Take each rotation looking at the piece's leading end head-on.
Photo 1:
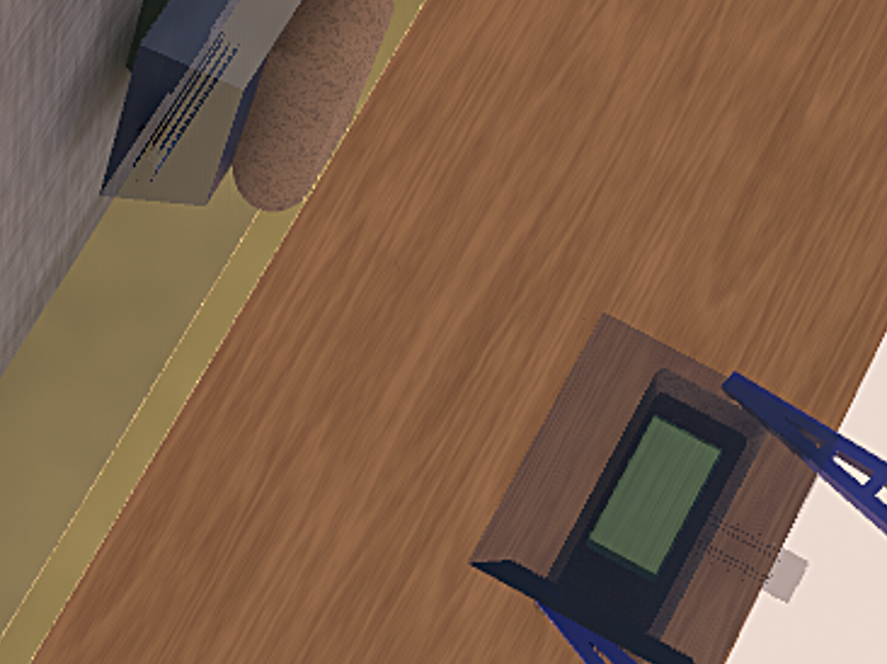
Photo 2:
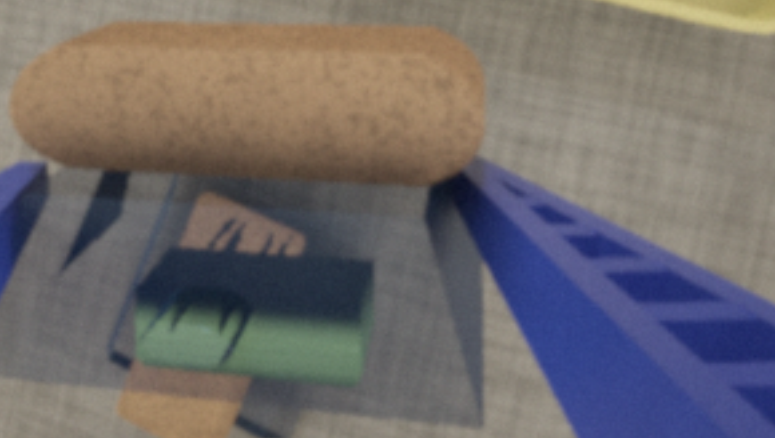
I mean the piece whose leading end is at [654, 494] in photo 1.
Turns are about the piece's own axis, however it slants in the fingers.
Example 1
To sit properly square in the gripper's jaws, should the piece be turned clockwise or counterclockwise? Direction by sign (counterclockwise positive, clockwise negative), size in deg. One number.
-13.2
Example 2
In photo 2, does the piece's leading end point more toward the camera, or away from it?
Away
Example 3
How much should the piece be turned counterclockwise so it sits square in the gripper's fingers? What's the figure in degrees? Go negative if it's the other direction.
-13.2
